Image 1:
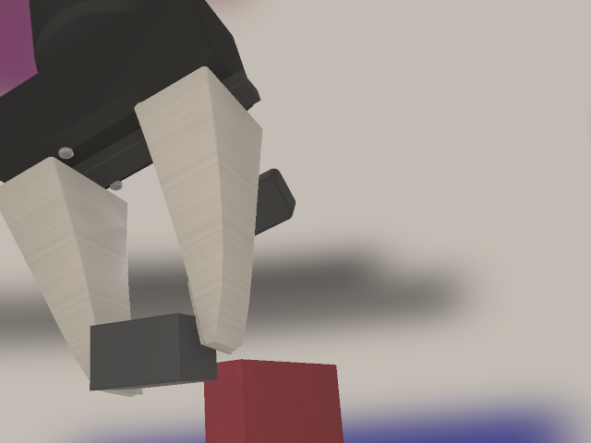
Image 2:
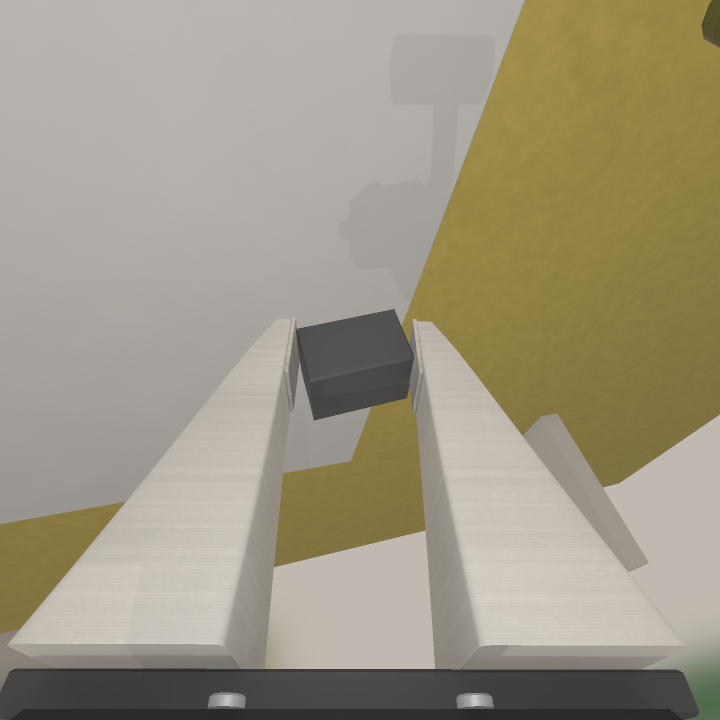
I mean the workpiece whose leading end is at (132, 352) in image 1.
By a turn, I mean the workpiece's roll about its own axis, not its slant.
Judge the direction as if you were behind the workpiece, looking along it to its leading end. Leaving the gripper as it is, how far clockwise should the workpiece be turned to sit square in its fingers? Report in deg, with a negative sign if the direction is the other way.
15.9
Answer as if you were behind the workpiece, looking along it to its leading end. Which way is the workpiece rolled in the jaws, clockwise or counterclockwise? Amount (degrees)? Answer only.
Counterclockwise, 15.9°
